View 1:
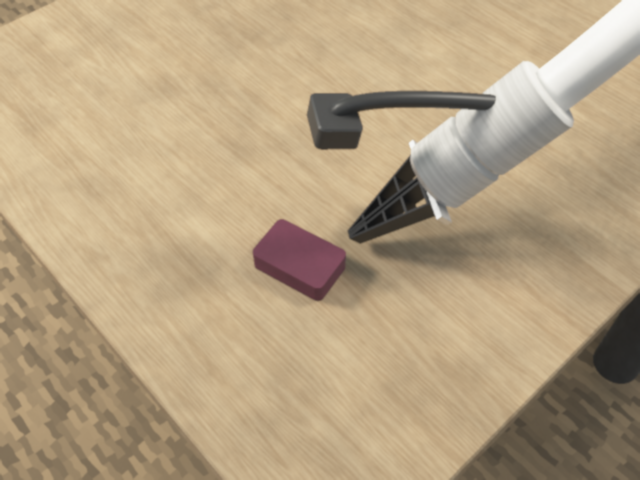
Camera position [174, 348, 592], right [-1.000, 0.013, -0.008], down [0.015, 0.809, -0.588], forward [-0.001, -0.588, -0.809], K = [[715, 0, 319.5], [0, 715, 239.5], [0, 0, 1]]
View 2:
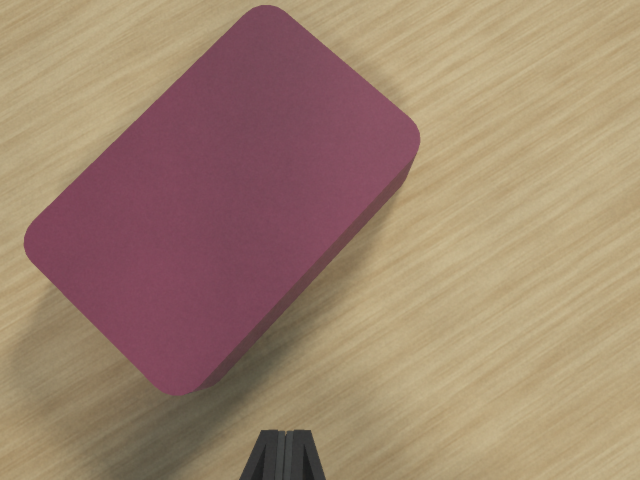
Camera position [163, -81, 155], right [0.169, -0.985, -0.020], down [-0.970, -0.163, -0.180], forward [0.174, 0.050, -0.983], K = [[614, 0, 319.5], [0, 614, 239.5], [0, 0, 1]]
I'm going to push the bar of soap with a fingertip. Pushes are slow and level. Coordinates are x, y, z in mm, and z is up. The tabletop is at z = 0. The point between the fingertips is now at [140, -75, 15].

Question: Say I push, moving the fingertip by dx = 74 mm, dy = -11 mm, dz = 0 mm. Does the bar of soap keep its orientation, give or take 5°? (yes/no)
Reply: no

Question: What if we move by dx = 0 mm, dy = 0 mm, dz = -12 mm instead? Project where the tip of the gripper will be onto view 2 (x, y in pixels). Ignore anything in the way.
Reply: [291, 445]
